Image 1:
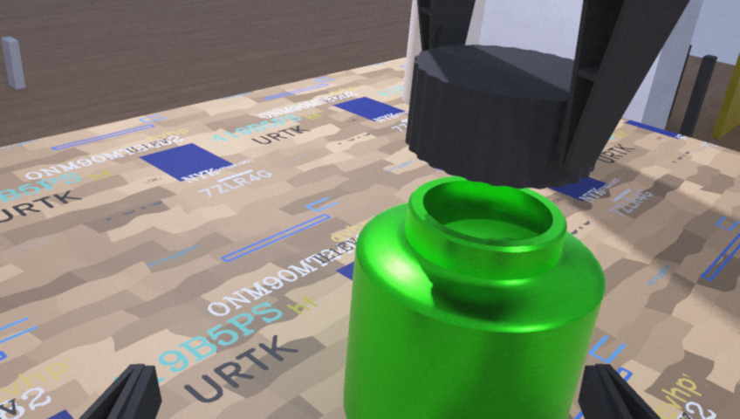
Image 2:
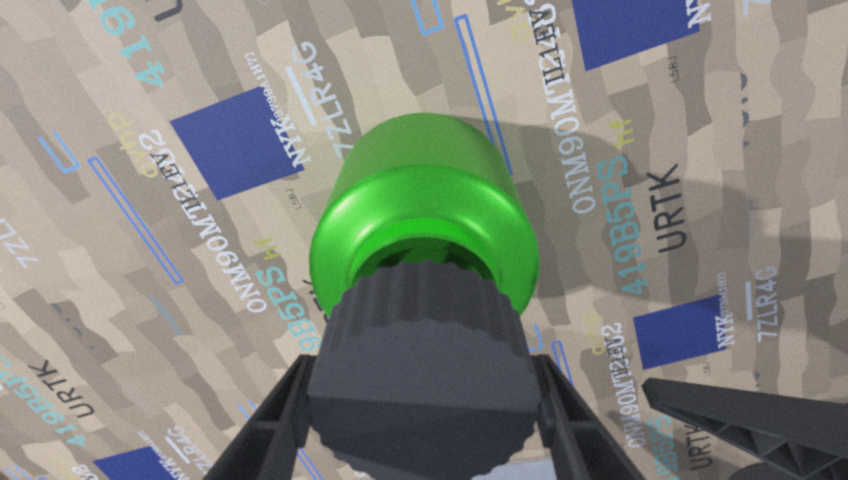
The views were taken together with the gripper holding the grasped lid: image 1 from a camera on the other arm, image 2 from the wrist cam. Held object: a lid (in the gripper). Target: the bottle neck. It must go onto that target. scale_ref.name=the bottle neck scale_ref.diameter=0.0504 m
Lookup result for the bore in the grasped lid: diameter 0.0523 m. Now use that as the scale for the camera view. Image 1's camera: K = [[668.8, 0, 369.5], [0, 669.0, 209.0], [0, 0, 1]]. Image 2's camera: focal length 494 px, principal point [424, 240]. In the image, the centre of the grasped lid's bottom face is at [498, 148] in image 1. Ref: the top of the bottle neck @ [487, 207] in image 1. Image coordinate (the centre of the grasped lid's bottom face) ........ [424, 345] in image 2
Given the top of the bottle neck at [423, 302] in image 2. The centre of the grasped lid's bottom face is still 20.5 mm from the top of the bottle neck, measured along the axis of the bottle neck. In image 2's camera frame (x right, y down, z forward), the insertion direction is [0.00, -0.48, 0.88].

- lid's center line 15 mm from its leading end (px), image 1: [506, 100]
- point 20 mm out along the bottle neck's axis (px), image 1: [498, 149]
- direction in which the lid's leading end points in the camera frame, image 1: [-0.08, 0.89, 0.46]
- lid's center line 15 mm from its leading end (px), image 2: [424, 383]
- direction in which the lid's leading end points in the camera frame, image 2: [0.01, -0.48, 0.88]
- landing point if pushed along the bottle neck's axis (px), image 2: [424, 303]
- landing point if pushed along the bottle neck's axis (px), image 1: [487, 208]
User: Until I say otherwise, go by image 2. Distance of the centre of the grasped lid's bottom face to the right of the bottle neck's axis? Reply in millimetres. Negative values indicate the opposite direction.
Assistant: 0.2
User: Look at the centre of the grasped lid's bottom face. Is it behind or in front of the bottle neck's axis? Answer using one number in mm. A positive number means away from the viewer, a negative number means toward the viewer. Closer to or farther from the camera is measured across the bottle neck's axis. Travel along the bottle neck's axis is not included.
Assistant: 0.1
